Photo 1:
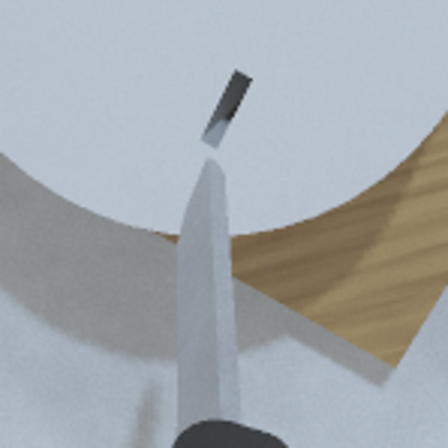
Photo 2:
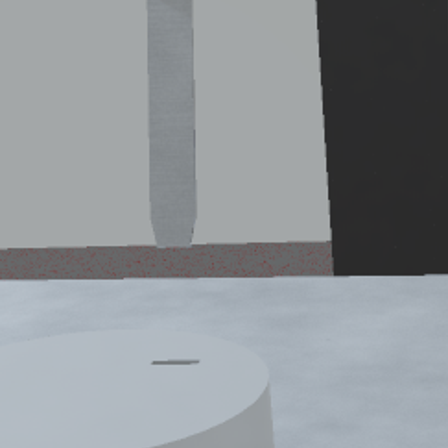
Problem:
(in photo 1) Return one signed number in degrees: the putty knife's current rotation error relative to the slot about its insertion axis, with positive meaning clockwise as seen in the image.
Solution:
-4.0
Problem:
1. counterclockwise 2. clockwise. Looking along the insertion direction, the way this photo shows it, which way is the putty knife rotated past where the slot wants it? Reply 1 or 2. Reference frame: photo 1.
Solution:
1
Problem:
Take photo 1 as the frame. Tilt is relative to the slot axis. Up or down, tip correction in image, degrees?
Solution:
Down 7.7°
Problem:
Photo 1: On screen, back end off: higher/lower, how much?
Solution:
Lower, 7.7°
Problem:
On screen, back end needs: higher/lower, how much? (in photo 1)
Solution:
Higher, 7.7°
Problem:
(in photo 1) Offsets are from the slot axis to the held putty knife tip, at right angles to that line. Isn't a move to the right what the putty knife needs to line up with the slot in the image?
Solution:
No
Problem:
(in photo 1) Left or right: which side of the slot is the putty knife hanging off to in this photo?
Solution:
right
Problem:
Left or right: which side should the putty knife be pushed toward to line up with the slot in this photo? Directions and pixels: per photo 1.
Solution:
left
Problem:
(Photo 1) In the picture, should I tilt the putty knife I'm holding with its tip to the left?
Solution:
No
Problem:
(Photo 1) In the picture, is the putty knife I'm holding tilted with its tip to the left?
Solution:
Yes
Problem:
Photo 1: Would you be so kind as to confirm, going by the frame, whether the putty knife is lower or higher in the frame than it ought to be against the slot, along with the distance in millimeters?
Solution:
Lower, 3.2 mm
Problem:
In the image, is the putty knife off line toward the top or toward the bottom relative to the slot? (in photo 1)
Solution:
Toward the bottom
